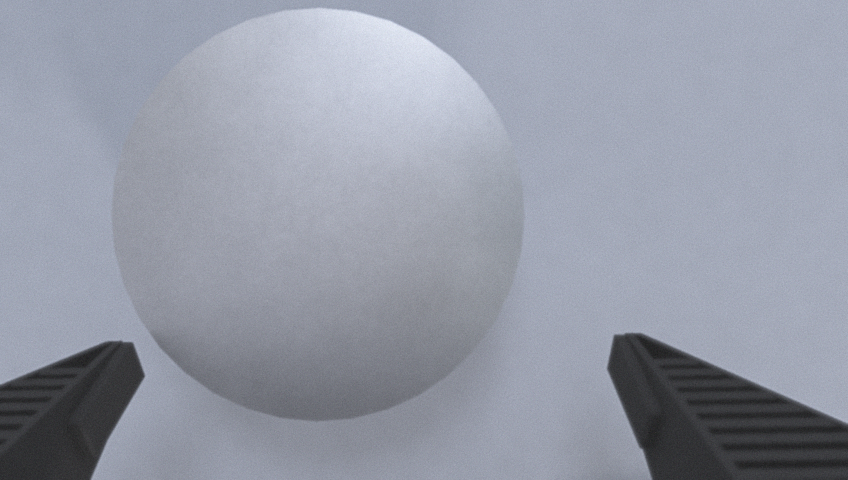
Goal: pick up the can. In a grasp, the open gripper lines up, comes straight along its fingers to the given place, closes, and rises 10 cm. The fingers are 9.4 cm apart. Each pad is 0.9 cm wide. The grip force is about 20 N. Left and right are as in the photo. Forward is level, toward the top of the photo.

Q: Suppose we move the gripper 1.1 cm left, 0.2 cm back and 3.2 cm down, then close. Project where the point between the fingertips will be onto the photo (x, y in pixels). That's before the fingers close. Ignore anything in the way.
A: (341, 334)

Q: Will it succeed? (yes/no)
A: no

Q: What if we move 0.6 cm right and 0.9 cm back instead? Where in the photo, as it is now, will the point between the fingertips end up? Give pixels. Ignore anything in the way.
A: (407, 397)
